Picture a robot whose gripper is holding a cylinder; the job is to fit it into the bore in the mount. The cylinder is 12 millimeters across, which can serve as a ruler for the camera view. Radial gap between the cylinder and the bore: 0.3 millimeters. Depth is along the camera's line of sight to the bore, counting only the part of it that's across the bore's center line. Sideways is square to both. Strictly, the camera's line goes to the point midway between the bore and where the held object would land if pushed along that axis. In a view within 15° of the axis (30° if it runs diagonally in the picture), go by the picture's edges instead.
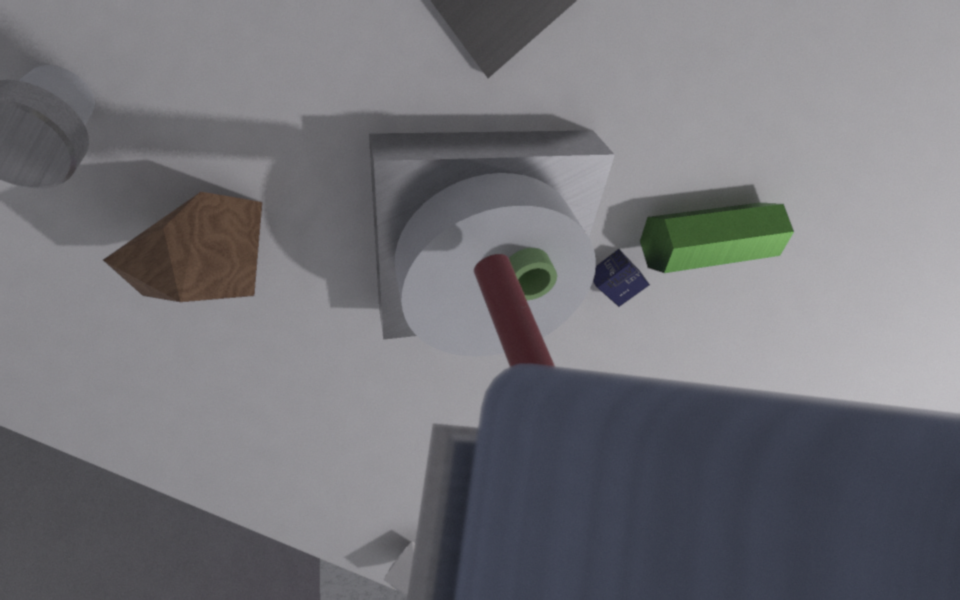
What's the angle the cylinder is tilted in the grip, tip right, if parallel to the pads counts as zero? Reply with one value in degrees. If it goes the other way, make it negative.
-14.4
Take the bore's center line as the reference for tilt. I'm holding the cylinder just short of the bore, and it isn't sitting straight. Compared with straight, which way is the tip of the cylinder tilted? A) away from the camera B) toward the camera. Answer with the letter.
B
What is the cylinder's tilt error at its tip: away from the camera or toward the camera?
The tip is off by 13.9° toward the camera.
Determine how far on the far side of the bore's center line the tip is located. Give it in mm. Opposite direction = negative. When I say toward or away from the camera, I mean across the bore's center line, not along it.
-19.0
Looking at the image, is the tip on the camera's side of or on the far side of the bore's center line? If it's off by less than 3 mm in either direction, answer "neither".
camera's side
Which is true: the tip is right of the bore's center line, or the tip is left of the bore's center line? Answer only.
left
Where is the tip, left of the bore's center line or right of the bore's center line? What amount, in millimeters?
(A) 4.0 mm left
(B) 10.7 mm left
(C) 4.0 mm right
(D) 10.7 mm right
B
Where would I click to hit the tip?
[491, 266]
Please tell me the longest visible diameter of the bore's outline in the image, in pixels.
36
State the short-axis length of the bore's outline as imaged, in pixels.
25
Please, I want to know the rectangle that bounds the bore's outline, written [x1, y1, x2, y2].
[516, 268, 550, 295]
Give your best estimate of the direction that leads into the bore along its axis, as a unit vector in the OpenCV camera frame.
[-0.23, -0.69, 0.69]
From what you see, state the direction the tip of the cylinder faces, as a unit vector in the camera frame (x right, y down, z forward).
[-0.30, -0.82, 0.49]
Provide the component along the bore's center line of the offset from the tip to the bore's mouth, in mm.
4.1
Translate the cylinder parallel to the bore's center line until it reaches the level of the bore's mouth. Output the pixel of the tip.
[488, 258]
